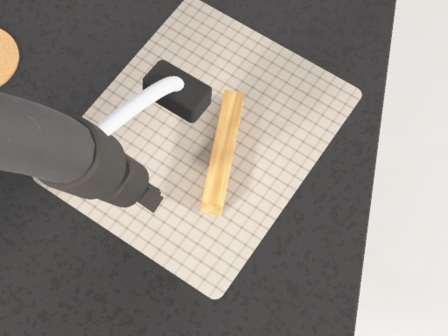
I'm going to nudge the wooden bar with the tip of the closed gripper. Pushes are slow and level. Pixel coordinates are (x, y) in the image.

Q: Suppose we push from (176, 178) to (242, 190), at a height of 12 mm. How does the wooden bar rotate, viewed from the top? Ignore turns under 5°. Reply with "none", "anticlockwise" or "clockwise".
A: anticlockwise
